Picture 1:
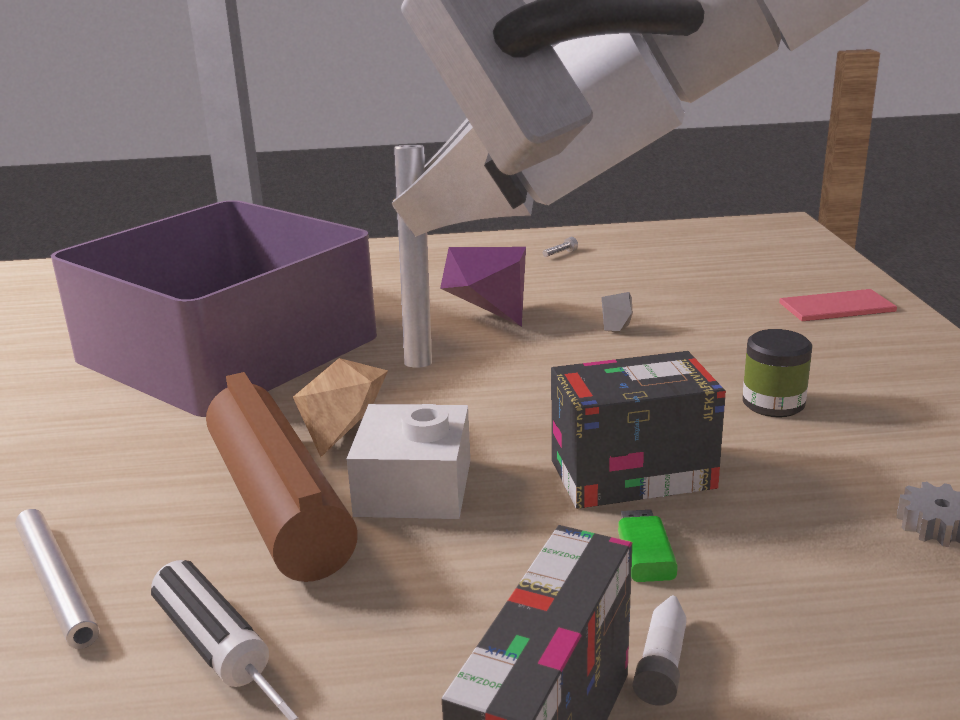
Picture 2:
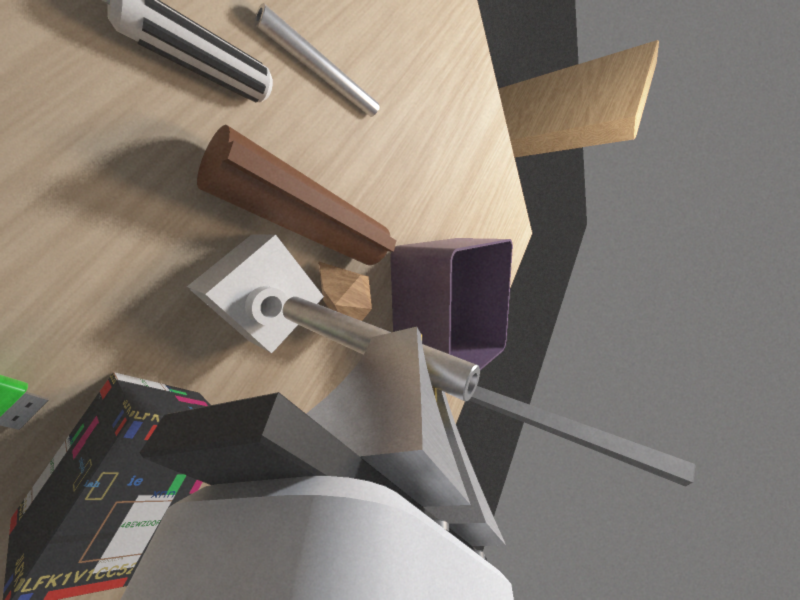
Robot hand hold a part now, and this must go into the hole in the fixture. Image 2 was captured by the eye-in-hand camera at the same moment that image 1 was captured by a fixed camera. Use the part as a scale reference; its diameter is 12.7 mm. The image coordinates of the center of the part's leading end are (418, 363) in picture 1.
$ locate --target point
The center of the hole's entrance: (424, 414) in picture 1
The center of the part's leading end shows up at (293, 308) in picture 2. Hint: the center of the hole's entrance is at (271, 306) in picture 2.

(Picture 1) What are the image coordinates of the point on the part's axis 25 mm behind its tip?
(416, 310)
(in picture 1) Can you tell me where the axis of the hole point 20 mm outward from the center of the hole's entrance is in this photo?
(422, 377)
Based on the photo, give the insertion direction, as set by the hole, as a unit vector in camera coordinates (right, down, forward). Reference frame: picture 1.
[0.03, 0.90, 0.43]
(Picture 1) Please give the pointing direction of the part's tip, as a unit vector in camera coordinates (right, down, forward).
[0.02, 0.95, 0.30]
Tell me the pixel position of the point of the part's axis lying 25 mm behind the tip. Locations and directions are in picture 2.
(326, 322)
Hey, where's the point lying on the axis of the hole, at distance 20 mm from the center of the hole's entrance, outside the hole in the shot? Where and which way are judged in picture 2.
(289, 312)
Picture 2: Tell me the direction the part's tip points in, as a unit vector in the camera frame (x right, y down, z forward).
[-0.80, -0.24, 0.55]
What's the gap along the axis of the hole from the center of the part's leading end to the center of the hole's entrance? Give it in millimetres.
30 mm
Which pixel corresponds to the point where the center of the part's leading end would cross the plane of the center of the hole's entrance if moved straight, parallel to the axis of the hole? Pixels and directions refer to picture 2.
(265, 299)
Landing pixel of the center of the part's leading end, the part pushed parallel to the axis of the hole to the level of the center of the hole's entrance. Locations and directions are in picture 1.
(422, 420)
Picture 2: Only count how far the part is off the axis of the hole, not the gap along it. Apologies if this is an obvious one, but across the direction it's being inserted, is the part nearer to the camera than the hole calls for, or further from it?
nearer
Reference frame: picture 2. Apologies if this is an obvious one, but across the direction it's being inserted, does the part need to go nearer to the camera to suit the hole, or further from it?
further
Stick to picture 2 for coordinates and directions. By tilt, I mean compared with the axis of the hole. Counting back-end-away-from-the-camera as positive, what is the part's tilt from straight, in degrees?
7 degrees
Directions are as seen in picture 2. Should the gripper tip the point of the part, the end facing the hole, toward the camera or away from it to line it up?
Away from it
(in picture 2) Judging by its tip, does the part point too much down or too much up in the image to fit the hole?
up
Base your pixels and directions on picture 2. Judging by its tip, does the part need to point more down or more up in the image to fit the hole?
down
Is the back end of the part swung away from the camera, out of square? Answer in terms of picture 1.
Yes
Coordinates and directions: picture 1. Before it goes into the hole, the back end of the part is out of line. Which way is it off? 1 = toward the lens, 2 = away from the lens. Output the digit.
2
